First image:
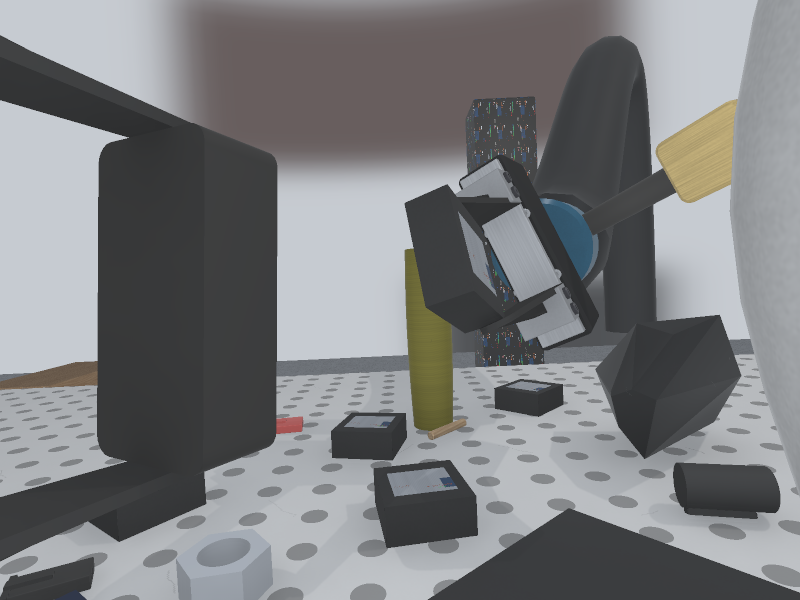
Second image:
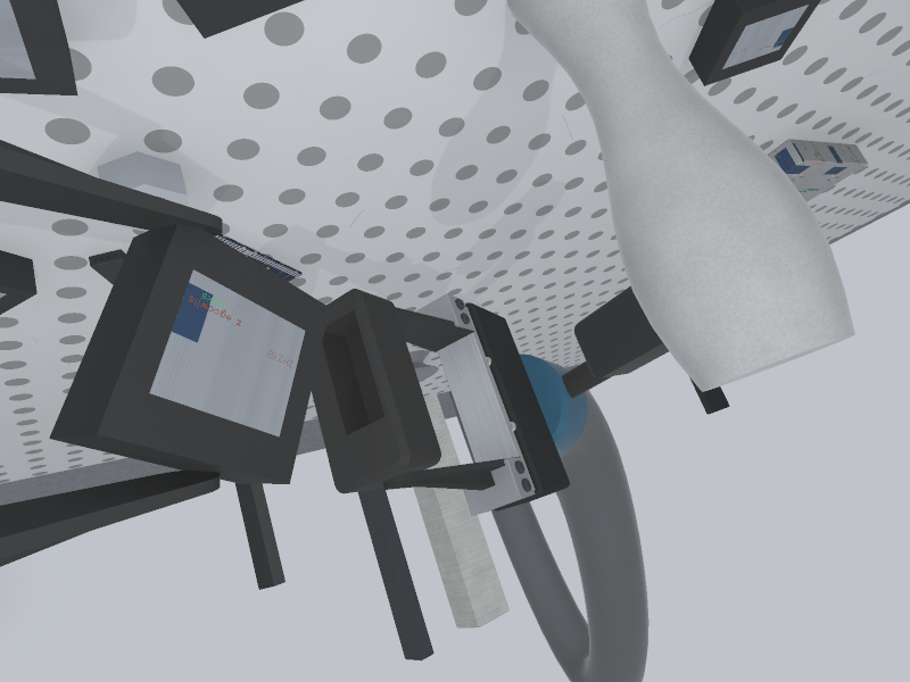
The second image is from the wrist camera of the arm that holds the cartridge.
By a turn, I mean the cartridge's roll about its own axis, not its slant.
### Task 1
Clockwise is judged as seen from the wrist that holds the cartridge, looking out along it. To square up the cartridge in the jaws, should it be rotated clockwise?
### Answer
yes
